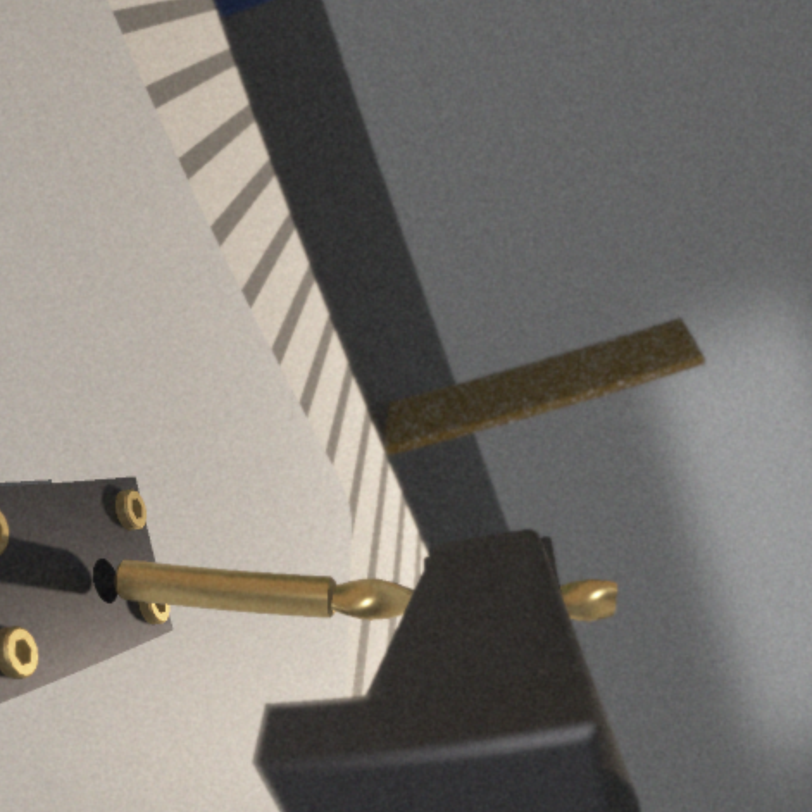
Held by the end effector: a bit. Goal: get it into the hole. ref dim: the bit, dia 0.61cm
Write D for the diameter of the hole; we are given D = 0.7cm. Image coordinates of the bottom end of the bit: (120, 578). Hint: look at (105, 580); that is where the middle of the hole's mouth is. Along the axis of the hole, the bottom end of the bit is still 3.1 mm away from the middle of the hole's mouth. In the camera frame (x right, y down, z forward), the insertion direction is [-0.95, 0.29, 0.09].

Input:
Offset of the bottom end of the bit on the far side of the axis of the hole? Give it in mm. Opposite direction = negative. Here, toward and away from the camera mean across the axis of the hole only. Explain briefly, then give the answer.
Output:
Leading end at (120, 578), hole at (105, 580)
Gap along the axis ≈ 3.1 mm
Pushed straight in, it lands at (103, 581)
Its miss has a component of 2.1 px towards the camera
Scale that way ≈ 3.53 px/mm
Offset = 2.1 / 3.53 = 0.6 mm
Final answer: -0.6
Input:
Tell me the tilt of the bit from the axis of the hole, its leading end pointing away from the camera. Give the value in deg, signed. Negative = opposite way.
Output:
-10
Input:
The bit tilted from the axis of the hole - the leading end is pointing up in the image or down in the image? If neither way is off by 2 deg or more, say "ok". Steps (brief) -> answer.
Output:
Leading end at (120, 578)
50 mm back along its center line: (462, 601)
If it were straight, that would be at (445, 512)
The difference has a component of 94.0 px down in the image
At about 7.22 px/mm, that's 94.0 / 7.22 = 13.0 mm
Its back end leans asin(13.0 / 50) = 15° that way, so its leading end points up in the image
Final answer: Up
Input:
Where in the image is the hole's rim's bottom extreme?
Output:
(110, 603)
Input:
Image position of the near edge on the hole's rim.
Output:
(93, 582)
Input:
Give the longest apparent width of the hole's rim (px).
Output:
46 px
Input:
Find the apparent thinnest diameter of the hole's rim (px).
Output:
24 px
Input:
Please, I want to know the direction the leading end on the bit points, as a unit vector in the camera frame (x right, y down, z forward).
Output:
[-1.00, -0.01, 0.02]
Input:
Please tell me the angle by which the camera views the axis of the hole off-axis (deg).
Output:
57 deg
